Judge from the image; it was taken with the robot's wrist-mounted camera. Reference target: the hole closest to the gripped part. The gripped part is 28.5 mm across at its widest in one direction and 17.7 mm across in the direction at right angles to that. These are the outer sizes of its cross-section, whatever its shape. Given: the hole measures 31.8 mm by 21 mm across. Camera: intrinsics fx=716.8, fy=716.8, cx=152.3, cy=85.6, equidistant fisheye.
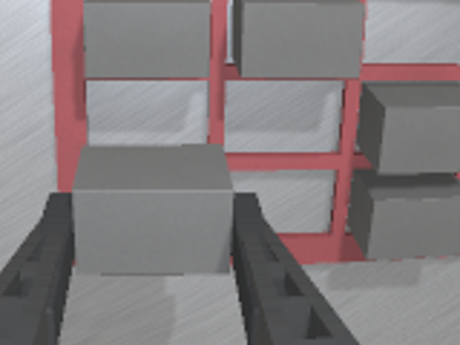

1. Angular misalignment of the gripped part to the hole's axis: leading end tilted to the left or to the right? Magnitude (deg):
0 degrees

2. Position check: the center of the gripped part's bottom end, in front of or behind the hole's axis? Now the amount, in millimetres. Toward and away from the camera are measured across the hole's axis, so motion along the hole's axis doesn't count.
0 mm

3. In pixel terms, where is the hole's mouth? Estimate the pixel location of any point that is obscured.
(147, 119)

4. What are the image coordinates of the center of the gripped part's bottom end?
(152, 183)

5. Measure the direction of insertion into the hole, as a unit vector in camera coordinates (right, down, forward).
[0.00, -0.30, 0.96]

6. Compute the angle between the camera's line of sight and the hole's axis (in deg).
20 degrees

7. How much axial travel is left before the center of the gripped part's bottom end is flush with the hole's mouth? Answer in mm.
39 mm

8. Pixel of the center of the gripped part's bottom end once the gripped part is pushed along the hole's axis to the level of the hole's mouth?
(152, 120)

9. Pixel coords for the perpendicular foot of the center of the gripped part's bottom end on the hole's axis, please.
(146, 183)

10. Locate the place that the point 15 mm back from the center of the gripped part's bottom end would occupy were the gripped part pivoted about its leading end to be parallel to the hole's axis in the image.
(152, 217)
